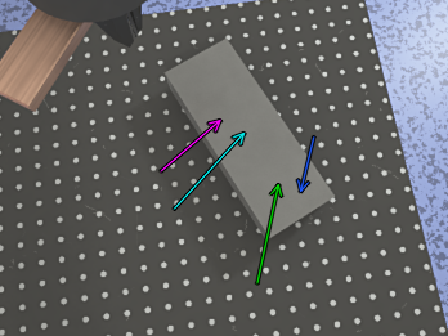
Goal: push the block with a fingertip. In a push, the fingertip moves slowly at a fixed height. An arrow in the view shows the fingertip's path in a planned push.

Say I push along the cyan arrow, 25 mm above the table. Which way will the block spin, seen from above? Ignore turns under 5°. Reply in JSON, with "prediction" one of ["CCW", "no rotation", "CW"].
{"prediction": "no rotation"}
